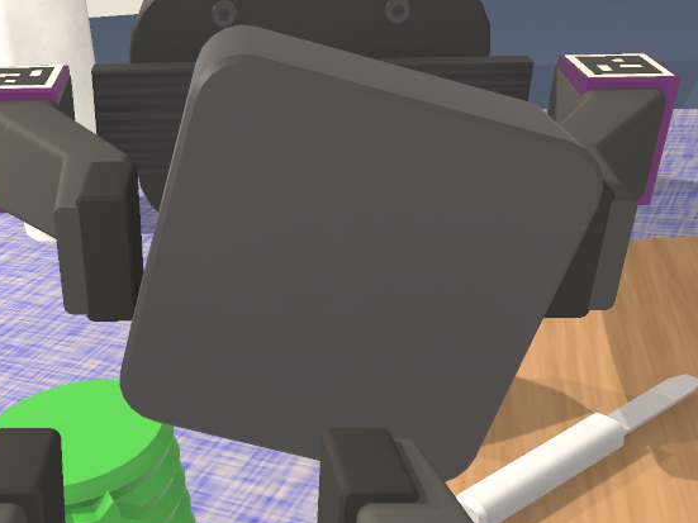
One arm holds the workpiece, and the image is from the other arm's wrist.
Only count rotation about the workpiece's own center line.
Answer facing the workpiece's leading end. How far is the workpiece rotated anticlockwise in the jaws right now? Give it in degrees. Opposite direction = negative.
-16
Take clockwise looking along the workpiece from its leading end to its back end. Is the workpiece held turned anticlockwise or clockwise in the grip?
Clockwise
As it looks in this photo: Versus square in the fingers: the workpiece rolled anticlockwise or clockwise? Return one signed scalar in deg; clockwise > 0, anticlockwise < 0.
16
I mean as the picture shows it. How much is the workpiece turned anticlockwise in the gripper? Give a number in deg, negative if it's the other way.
-16
